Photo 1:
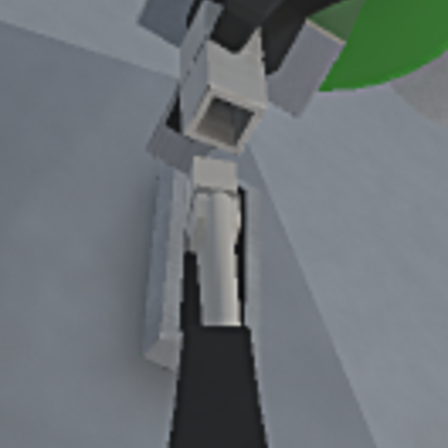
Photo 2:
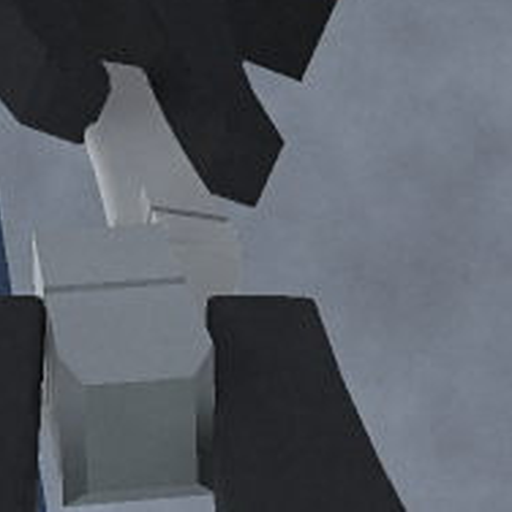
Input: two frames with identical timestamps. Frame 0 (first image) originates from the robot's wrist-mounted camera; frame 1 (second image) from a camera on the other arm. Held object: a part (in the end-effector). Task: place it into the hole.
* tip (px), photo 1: (209, 175)
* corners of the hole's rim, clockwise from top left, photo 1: (213, 95), (255, 112), (234, 147), (194, 132)
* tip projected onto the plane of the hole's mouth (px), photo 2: (202, 295)
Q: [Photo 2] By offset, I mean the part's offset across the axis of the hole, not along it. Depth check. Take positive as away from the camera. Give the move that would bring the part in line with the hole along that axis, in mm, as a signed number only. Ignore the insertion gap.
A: -3.2
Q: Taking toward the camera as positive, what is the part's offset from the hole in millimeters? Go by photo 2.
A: -3.2 mm
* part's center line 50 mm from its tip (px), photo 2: (120, 118)
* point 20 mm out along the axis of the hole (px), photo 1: (230, 213)
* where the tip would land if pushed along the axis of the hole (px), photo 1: (209, 165)
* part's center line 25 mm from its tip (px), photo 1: (219, 296)
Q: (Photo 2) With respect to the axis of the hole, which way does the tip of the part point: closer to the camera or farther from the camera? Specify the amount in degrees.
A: closer, 1 deg
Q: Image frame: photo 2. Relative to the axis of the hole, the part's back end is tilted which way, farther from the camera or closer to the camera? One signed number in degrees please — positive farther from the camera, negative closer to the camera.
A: 1
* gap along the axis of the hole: 2.3 mm
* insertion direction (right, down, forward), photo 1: [-0.02, -0.73, 0.68]
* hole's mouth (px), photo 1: (224, 122)
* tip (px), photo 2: (197, 284)
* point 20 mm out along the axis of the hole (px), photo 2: (74, 201)
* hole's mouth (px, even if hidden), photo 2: (98, 287)
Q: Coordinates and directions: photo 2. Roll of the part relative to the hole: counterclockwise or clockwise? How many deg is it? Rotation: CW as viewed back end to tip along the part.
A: counterclockwise, 13 deg
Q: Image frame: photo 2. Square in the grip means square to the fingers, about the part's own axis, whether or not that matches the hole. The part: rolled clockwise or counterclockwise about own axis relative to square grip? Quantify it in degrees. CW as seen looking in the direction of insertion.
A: clockwise, 12 deg
